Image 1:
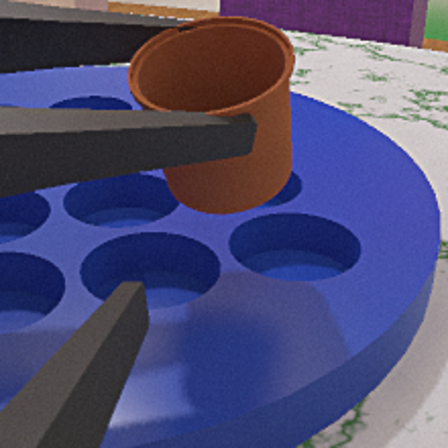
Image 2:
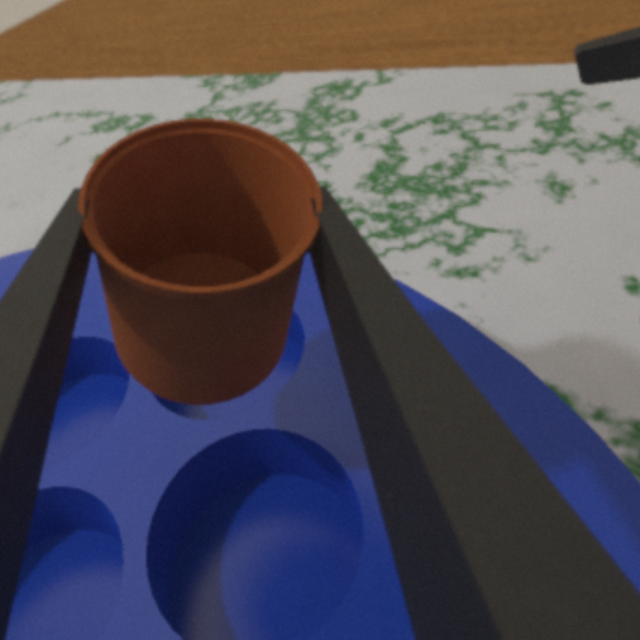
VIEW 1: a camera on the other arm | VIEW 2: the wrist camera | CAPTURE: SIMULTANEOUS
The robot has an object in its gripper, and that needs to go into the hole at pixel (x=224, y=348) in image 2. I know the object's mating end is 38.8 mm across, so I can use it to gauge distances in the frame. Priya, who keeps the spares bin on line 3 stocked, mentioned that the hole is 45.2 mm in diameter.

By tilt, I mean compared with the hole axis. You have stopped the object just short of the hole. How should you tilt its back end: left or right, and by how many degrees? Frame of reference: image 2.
Left, 13°

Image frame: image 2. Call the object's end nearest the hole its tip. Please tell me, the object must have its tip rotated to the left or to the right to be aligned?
To the right.

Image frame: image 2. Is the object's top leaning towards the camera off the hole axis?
yes

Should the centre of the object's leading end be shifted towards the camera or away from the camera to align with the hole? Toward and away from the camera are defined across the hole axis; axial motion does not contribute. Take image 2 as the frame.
away

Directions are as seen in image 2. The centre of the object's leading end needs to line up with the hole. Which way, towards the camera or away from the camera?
away

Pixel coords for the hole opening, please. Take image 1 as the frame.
(295, 244)

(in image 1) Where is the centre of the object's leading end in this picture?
(228, 167)

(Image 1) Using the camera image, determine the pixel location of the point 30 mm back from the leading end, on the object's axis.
(214, 88)

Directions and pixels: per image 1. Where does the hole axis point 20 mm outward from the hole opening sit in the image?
(298, 191)

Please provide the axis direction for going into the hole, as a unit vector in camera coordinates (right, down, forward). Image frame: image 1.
[-0.10, 0.91, 0.41]

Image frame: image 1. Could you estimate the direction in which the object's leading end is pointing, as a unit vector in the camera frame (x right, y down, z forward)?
[0.01, 0.71, 0.70]

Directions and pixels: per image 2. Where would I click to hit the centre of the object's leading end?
(200, 320)

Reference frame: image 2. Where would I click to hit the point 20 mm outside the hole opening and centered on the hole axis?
(203, 292)

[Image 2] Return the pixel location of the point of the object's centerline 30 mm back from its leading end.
(200, 226)

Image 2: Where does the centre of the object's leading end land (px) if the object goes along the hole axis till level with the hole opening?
(237, 420)

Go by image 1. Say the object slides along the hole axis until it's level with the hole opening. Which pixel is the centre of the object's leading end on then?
(227, 256)

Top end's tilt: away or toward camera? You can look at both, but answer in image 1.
toward

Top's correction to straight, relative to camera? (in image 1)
20° away from the camera.

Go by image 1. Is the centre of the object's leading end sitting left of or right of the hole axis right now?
left

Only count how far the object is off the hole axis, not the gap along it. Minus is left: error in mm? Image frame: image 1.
-22.3 mm
